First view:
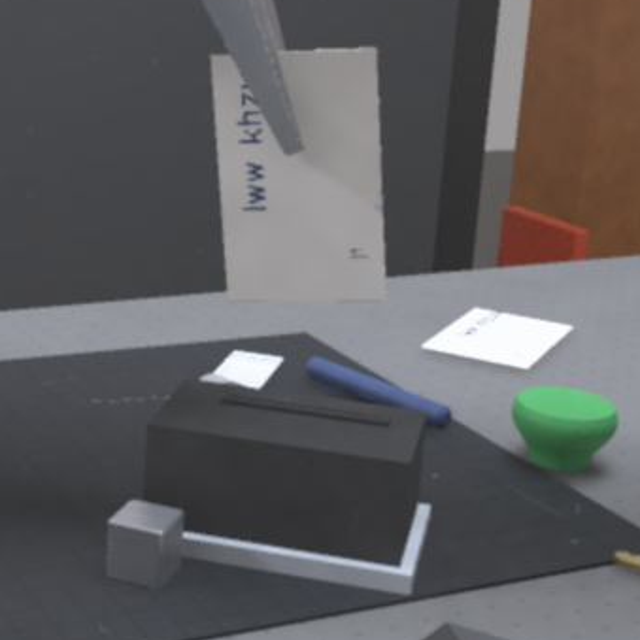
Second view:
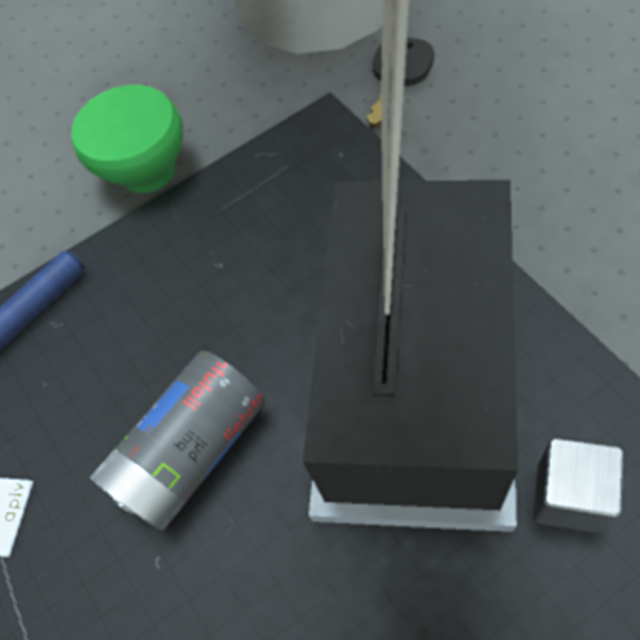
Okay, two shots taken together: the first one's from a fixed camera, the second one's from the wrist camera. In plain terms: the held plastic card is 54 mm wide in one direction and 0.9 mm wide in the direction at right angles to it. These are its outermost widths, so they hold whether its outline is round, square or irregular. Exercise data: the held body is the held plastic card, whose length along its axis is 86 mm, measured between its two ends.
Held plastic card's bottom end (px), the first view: [306, 301]
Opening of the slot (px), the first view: [305, 406]
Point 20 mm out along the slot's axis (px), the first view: [309, 351]
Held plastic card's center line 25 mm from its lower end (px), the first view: [302, 231]
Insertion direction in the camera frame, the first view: [-0.05, 0.97, 0.24]
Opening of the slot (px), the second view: [389, 292]
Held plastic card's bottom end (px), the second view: [385, 196]
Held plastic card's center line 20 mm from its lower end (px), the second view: [387, 127]
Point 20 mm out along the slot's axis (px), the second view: [385, 243]
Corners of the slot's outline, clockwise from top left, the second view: [392, 214], [397, 214], [386, 380], [381, 380]
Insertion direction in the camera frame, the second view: [0.10, 0.39, 0.91]
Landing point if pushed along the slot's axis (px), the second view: [393, 299]
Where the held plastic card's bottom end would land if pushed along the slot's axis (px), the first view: [298, 406]
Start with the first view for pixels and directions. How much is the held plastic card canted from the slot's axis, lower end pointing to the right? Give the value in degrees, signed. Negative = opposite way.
7
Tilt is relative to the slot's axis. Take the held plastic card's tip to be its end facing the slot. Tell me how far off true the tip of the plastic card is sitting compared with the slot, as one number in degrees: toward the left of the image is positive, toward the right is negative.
-7°
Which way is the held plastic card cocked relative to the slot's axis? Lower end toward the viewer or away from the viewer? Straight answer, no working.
Away
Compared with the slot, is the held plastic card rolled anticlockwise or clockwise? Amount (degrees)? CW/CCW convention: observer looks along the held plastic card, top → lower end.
4 deg anticlockwise
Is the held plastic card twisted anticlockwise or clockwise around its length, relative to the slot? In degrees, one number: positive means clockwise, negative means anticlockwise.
-4
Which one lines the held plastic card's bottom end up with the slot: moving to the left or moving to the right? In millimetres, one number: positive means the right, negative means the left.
2.4
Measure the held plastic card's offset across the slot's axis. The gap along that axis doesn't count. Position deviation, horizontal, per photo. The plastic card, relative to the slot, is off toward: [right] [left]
Left
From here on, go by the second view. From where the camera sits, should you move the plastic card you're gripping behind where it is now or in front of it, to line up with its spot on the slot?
Behind
